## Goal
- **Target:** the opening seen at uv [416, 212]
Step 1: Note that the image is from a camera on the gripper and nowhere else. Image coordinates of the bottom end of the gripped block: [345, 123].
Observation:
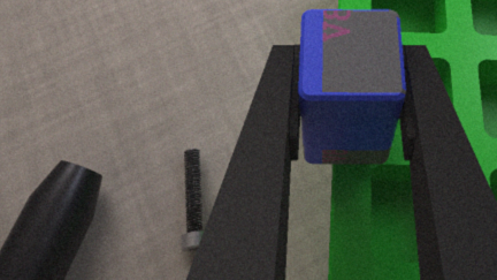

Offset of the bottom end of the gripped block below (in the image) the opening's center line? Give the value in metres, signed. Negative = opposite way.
-0.025
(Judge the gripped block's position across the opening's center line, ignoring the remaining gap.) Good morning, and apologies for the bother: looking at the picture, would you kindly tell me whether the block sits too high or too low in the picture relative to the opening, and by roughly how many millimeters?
Too high, by 25 mm
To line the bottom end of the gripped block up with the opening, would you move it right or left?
right
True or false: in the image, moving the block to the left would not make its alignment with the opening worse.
False
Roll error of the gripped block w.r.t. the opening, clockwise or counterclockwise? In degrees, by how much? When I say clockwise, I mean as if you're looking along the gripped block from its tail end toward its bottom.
counterclockwise, 2°
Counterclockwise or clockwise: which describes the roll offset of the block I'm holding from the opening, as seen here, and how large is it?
Counterclockwise, 2°.
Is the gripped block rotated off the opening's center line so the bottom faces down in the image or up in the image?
down
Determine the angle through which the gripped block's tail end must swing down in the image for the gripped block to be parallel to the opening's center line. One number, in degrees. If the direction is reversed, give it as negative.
+5
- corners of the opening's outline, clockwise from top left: [371, 163], [458, 166], [466, 264], [371, 261]
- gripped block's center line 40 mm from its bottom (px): [350, 63]
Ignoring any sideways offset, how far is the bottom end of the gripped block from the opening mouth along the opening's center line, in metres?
Unclear from nearly end-on: probably 0.000 to 0.010 m. A side view would settle it.
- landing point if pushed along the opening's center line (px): [345, 129]
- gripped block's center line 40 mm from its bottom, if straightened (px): [350, 75]
